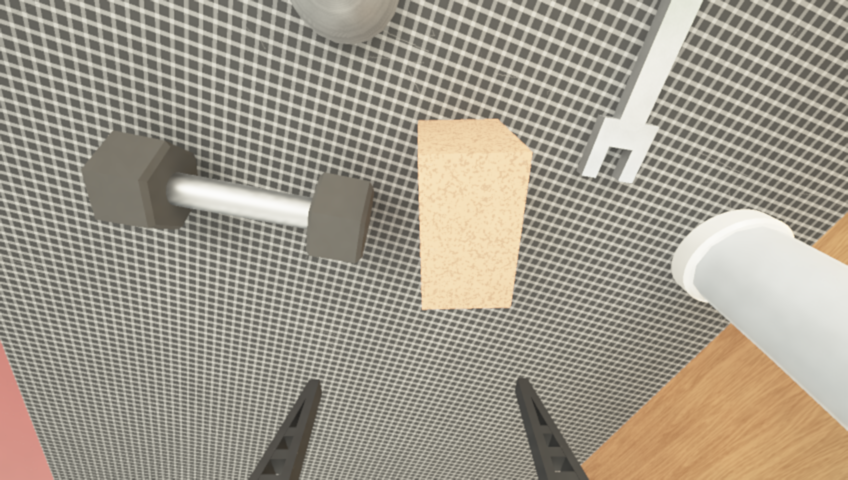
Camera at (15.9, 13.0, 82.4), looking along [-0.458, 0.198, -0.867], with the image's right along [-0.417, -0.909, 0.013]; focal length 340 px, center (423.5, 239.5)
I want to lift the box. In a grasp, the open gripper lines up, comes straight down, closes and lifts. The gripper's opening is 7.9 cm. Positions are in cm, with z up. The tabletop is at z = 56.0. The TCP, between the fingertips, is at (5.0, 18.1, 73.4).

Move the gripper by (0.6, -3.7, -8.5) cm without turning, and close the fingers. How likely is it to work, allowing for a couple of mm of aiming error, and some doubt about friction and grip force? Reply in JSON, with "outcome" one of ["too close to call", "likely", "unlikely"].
{"outcome": "too close to call"}

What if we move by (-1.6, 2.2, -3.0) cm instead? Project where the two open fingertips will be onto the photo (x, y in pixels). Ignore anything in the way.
(316, 366) and (469, 365)

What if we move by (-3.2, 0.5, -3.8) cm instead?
(363, 362) and (507, 362)

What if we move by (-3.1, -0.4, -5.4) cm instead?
(380, 334) and (515, 333)

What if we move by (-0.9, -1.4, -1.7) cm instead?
(369, 355) and (543, 354)
